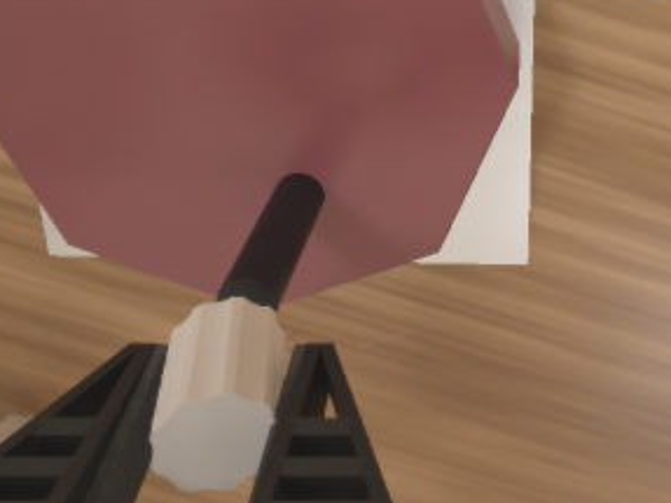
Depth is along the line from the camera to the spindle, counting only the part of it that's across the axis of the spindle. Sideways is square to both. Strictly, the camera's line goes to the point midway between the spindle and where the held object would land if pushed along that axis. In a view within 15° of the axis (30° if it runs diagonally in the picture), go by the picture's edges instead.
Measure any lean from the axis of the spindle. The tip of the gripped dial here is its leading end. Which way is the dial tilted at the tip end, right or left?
Left
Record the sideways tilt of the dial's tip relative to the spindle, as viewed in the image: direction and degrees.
Left, 13.5°
